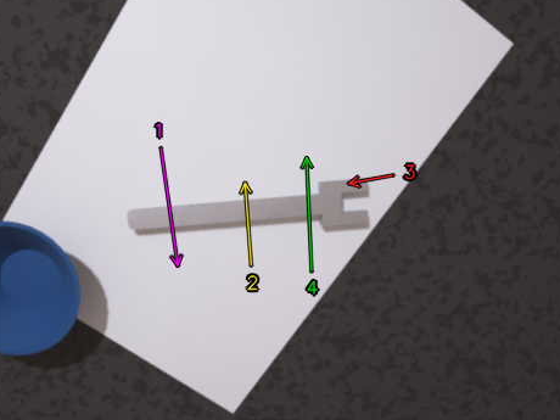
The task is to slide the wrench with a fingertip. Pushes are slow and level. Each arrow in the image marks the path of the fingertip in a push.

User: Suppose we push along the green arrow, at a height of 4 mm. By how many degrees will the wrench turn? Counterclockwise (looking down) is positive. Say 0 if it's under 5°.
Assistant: 32
